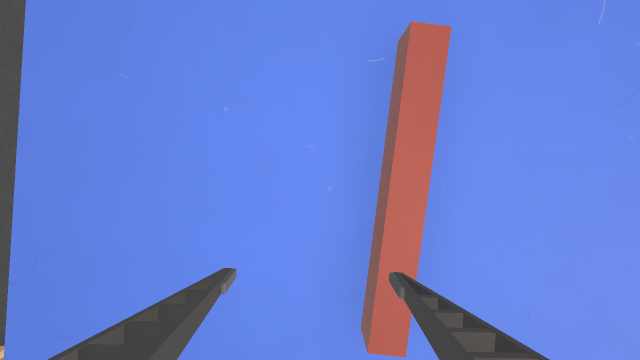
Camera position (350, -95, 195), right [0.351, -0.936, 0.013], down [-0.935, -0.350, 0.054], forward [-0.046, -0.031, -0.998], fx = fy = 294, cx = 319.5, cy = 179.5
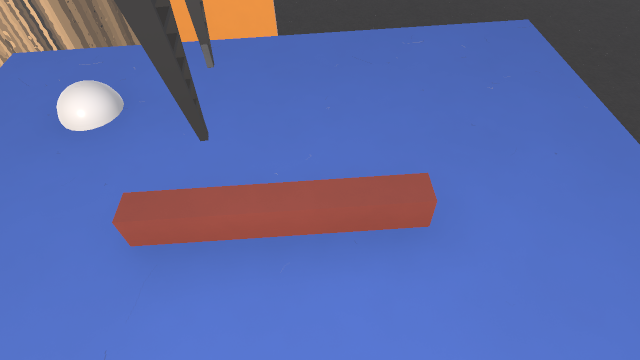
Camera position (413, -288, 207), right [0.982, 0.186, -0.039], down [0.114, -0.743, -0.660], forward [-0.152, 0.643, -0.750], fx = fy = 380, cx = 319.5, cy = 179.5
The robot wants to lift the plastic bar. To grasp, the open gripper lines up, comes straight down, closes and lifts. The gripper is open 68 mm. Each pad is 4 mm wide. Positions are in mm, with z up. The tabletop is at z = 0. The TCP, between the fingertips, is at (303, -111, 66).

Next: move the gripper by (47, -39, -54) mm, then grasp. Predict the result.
It's held firmly, and lifts cleanly.

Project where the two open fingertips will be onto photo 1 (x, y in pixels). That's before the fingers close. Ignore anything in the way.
(344, 193) and (452, 196)

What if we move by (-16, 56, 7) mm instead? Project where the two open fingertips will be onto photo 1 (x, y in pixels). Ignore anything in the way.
(92, 268) and (255, 271)

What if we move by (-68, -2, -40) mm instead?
(218, 355) and (333, 357)

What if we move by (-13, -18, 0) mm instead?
(263, 313) and (414, 317)

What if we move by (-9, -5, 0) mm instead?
(240, 296) and (392, 300)

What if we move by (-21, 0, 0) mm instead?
(220, 317) and (371, 320)

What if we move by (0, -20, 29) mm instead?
(269, 323) and (464, 327)

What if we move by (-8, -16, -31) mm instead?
(274, 276) and (397, 279)

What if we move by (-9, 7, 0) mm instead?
(214, 286) and (366, 289)
